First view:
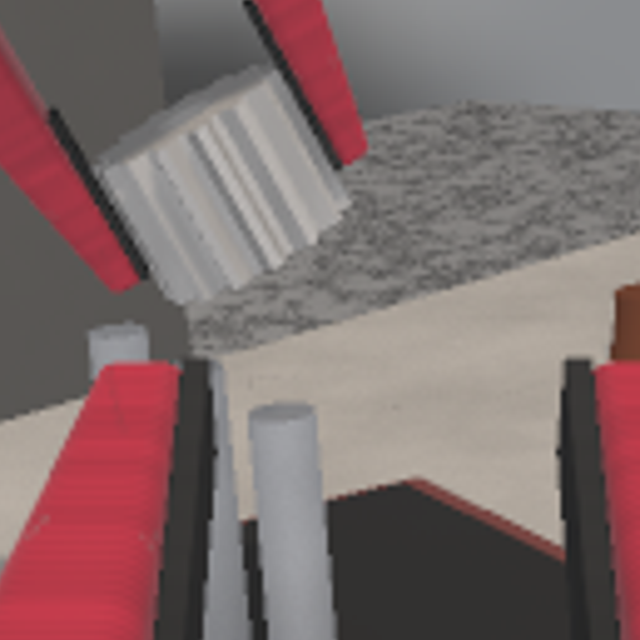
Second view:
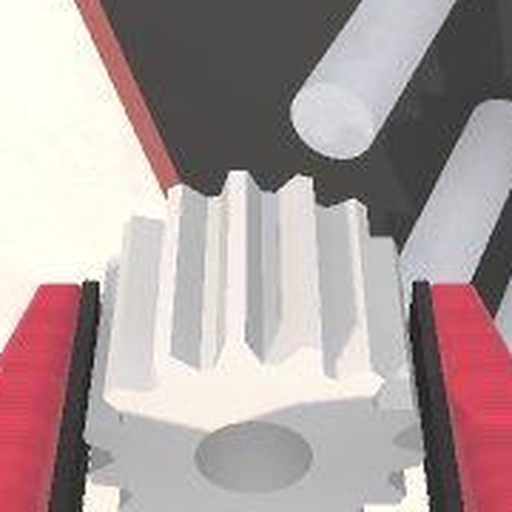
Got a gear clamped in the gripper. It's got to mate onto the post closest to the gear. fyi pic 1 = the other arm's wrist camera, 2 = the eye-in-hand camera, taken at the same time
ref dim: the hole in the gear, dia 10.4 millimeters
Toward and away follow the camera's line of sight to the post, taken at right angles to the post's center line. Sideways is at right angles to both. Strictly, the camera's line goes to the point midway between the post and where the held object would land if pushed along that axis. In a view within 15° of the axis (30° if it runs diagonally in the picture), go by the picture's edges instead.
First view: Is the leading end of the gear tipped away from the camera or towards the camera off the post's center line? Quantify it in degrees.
3° away
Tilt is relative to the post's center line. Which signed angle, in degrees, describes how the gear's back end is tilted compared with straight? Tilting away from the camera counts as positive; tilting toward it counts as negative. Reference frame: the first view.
-3°
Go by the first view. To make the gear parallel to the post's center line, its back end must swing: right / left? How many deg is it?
24° right
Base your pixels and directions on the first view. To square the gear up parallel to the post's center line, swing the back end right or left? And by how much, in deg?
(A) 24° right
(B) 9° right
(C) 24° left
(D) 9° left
A
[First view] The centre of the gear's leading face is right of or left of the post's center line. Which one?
left
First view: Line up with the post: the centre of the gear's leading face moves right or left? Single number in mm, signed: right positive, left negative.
+1.0
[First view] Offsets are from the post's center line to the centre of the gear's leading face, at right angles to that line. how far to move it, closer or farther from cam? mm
closer, 4.3 mm
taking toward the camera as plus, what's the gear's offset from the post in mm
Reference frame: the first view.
-4.3 mm
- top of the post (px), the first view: (281,412)
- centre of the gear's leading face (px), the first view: (259,248)
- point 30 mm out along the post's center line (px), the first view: (262,206)
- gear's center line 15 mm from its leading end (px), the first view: (208,158)
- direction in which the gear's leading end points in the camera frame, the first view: [0.46, 0.83, 0.31]
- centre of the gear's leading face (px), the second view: (254,286)
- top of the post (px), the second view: (332,122)
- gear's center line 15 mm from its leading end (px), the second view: (253,399)
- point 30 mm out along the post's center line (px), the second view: (218,298)
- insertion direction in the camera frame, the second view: [0.40, -0.65, 0.64]
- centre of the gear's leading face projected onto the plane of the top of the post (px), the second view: (335,154)
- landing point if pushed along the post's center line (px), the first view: (274,404)
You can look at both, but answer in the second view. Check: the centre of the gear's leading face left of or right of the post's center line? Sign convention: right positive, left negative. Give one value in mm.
+2.3
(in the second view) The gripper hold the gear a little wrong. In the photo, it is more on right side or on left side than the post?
Right side
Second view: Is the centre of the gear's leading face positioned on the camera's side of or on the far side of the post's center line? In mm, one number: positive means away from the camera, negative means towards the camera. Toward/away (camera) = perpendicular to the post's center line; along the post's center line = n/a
+3.8
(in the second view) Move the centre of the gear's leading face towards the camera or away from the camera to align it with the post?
towards
